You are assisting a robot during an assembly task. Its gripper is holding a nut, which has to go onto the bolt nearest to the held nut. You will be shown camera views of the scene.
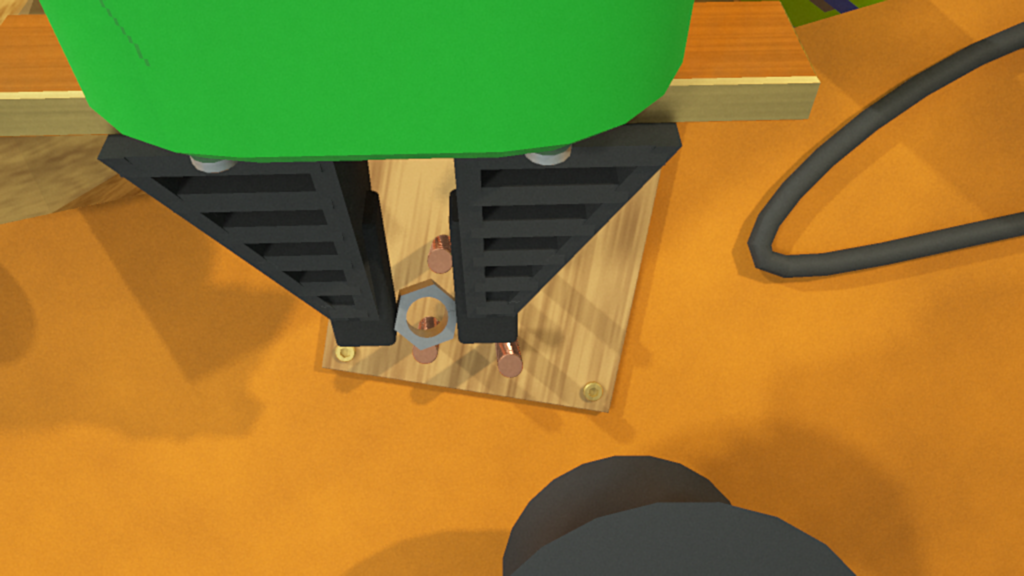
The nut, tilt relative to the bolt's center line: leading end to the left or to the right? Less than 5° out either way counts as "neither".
Left

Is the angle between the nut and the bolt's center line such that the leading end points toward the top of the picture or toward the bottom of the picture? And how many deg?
0.8° up

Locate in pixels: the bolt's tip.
[440, 261]

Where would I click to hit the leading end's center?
[424, 310]

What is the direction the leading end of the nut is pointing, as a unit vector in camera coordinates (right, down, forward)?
[-0.19, -0.21, 0.96]

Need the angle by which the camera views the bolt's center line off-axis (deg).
9.8

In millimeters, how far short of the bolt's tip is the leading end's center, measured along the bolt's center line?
Can't tell exactly from nearly end-on: roughly 39 to 58 mm. A look from the side would settle it.

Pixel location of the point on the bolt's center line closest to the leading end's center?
[430, 307]
